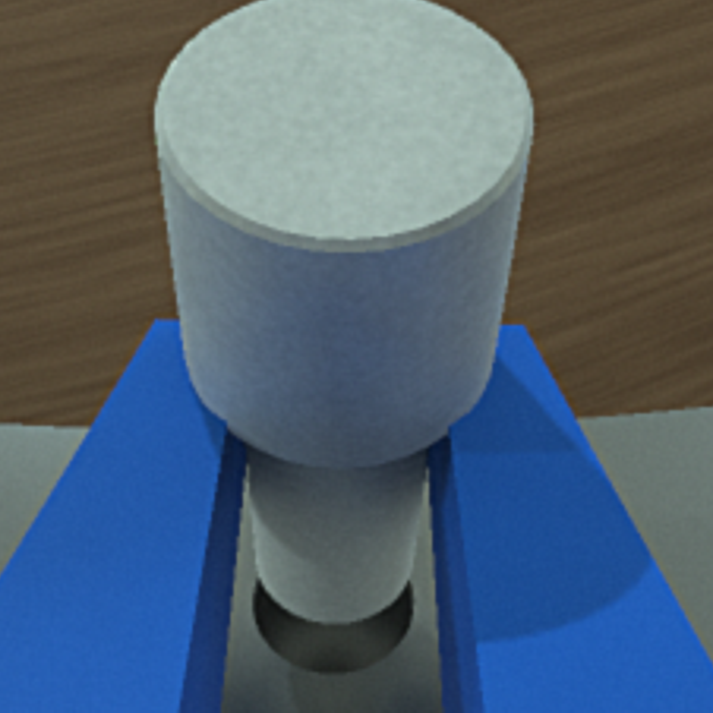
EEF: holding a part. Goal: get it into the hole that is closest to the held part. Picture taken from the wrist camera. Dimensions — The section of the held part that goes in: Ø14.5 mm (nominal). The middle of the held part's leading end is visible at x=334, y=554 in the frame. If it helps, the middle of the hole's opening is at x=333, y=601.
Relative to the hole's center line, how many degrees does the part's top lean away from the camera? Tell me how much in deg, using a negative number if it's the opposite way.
0

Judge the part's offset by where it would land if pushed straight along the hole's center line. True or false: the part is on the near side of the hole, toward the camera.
False

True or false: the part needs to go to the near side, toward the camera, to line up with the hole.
True

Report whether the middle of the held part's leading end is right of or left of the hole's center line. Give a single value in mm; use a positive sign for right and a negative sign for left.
0.0

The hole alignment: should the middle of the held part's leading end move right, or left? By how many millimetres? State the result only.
0.0 mm

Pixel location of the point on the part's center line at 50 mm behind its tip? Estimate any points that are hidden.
x=342, y=208

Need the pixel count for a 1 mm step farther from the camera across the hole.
9.1

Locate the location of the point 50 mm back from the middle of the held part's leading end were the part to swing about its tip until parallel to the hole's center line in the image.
x=341, y=211

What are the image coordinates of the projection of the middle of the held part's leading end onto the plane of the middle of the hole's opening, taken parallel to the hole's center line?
x=333, y=585
